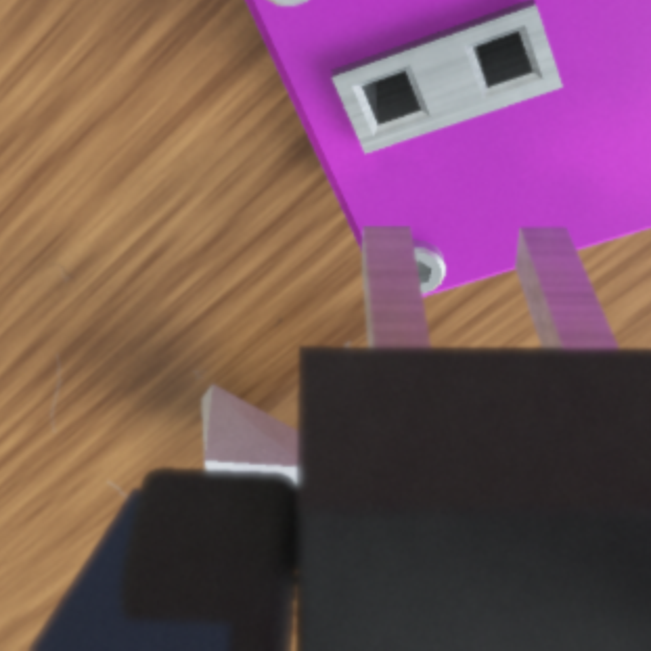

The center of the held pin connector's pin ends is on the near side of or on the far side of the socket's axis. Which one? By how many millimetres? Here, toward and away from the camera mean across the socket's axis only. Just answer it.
0 mm
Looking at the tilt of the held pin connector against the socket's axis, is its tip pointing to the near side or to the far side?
Far side
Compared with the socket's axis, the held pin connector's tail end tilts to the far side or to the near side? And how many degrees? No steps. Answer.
2 degrees to the near side
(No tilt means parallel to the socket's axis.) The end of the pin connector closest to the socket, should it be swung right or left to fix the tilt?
It should be swung right.
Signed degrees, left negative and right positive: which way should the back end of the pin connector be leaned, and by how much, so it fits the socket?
-3°
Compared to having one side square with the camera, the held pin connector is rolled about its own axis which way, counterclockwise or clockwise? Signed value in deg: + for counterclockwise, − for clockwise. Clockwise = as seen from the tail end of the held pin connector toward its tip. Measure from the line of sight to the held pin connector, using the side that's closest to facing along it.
-16
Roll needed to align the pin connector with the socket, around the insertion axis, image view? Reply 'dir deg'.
ccw 23
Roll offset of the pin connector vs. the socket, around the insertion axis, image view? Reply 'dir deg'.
cw 23
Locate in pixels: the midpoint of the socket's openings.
x=447, y=82
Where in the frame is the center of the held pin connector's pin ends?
x=463, y=246
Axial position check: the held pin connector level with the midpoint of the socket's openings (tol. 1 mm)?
No
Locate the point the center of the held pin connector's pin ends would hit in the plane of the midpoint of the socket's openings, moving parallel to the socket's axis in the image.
x=438, y=86
